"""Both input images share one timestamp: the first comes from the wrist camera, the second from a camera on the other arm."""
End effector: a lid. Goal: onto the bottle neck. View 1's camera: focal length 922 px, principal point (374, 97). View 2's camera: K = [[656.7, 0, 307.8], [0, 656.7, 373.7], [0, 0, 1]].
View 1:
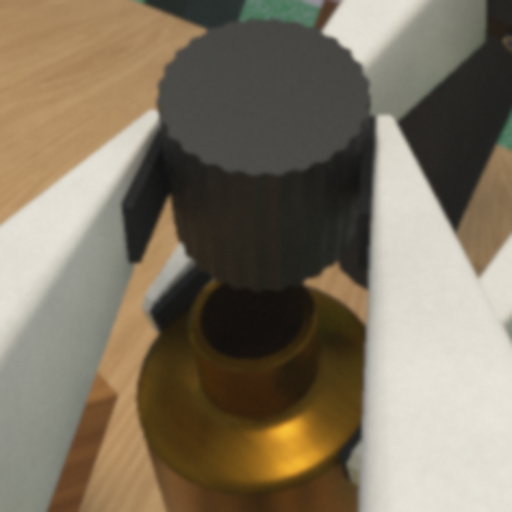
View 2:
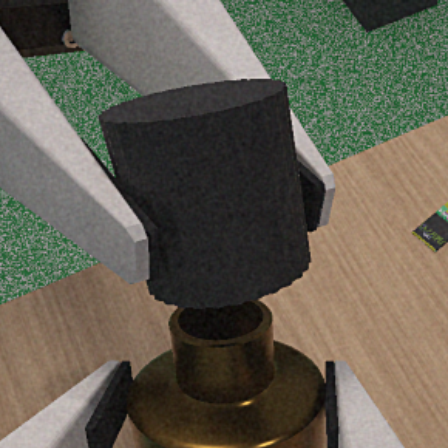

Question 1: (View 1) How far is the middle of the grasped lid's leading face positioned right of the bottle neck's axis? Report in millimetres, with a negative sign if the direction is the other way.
3.8
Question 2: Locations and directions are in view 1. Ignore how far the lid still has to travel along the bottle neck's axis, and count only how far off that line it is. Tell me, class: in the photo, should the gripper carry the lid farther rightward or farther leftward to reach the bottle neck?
It should carry it farther leftward.
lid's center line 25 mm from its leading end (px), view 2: (195, 112)
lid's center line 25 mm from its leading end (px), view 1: (265, 100)
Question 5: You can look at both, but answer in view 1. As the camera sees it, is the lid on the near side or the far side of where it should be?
the far side
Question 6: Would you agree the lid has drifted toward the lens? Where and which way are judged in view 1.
No
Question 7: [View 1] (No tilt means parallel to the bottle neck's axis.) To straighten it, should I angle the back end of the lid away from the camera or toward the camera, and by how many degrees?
Away from the camera, 8 degrees
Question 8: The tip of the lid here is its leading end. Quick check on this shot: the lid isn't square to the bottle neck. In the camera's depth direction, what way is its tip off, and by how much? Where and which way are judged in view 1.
Away from the camera, 8°
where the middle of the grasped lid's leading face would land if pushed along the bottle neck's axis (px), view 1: (272, 270)
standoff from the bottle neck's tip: 14.0 mm
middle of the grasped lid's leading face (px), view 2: (229, 270)
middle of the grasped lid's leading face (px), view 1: (266, 211)
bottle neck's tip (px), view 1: (252, 314)
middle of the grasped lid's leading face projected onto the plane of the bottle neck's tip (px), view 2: (235, 340)
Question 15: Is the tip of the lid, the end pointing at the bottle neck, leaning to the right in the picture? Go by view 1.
No
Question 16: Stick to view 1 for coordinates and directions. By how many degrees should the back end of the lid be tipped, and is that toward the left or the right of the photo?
3°, toward the left.
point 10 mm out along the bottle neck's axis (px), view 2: (216, 269)
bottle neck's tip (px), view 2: (220, 317)
